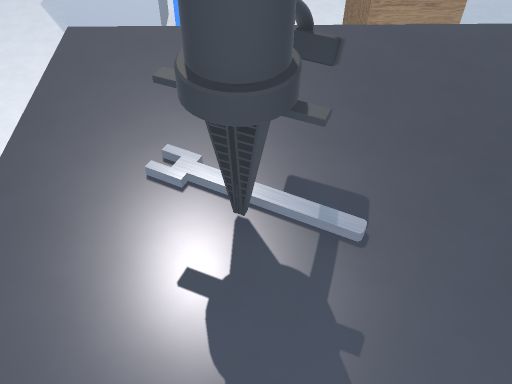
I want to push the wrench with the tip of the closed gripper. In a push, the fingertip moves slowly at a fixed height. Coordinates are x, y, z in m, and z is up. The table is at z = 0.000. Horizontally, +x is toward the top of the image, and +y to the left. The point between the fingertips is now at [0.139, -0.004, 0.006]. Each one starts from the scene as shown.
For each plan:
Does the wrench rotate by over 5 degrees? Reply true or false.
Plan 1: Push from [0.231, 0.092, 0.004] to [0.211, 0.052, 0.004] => false
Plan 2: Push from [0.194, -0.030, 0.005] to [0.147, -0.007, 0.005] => true
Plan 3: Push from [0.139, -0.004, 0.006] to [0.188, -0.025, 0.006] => true
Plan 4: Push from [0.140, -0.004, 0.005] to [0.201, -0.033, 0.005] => true
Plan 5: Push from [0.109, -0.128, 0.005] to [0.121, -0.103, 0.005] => false
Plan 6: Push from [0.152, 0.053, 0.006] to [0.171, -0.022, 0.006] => false
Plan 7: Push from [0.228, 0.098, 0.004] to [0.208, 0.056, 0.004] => false
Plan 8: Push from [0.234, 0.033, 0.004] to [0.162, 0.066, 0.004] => true
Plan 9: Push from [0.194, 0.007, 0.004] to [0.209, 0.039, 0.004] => false
